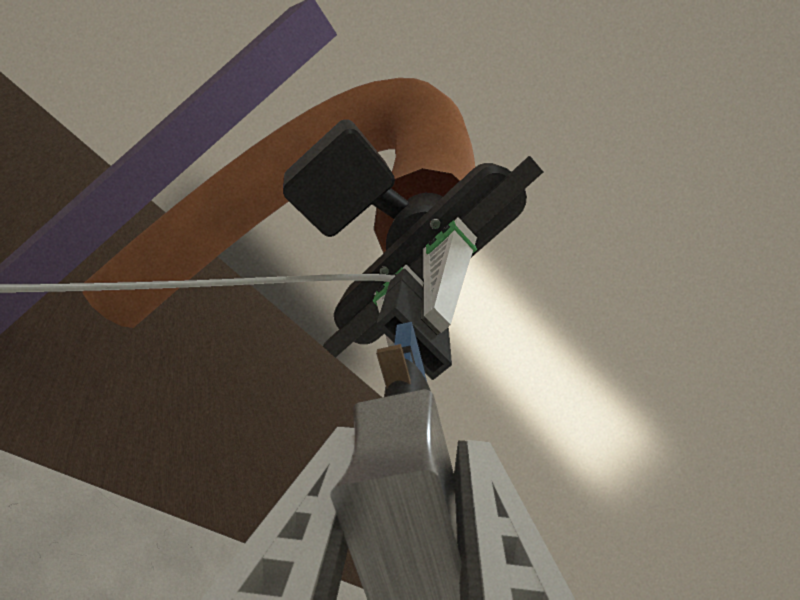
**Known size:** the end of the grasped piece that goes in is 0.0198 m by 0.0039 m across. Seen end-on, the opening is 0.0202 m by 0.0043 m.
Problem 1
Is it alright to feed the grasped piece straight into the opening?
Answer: No. Turn the grasped piece 29.9° counterclockwise, as seen from its tail end. Then guide it straight in.
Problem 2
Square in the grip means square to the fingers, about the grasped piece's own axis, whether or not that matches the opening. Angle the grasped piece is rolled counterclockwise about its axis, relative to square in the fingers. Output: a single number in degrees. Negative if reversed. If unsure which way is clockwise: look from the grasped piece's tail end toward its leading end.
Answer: 17.8
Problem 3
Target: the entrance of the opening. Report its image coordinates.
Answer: (414, 344)
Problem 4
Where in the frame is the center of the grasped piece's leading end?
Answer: (413, 355)
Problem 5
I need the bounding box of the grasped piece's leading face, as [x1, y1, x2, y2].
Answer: [398, 322, 427, 387]
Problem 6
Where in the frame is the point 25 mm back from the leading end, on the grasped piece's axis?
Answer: (411, 404)
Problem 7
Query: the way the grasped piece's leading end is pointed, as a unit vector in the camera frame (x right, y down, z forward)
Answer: [0.04, -0.30, 0.95]
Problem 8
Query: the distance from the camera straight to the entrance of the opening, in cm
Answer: 12.8 cm
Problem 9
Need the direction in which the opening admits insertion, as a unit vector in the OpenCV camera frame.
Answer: [0.07, -0.33, 0.94]
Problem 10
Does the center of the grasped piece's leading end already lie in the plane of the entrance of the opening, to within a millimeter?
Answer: No
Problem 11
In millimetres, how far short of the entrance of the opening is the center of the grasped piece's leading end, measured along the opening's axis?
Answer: 6.9 mm
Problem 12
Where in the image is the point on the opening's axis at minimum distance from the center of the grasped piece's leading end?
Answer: (413, 355)
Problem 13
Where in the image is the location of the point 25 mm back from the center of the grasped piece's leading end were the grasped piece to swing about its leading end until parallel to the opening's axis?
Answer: (408, 407)
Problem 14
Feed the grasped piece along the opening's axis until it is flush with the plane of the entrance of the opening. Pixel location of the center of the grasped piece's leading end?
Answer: (414, 344)
